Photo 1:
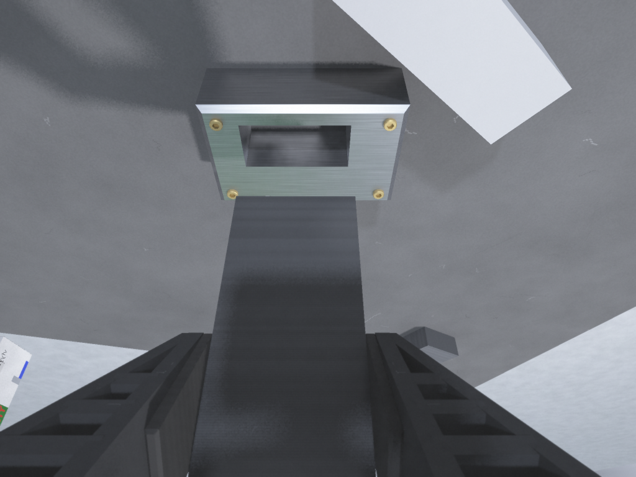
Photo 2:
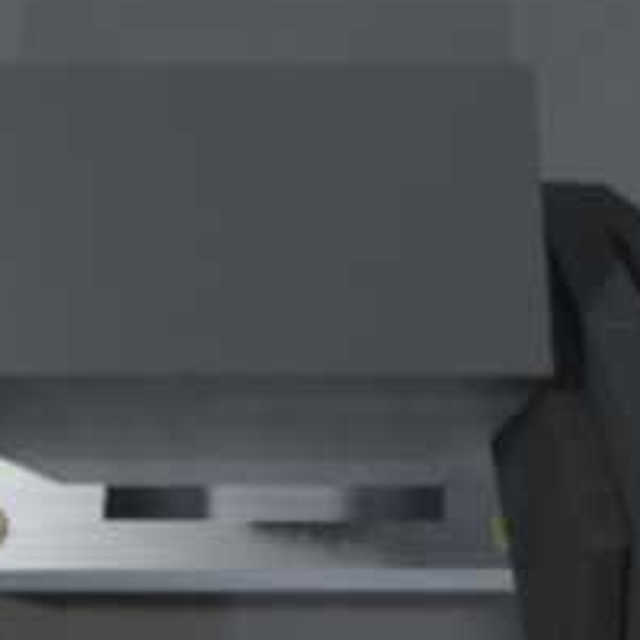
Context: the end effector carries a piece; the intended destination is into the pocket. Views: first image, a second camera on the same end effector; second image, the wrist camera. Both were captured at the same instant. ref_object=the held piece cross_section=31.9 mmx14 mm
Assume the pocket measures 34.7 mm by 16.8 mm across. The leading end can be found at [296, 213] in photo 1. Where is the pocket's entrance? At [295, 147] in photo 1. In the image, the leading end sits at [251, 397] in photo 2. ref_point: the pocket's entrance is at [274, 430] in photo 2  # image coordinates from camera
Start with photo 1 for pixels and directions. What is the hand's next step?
Move the piece 1 mm to the left. Then guide it straight in.
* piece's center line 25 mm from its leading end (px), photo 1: [293, 290]
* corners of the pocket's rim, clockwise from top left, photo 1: [238, 125], [351, 125], [348, 166], [245, 166]
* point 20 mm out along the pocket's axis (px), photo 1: [293, 191]
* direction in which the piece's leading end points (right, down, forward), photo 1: [0.00, -0.79, 0.61]
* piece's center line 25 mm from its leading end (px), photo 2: [237, 354]
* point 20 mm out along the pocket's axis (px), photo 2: [268, 409]
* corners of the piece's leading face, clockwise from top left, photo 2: [73, 313], [433, 313], [438, 485], [60, 485]
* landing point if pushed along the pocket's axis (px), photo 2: [263, 429]
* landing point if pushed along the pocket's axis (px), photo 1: [299, 147]
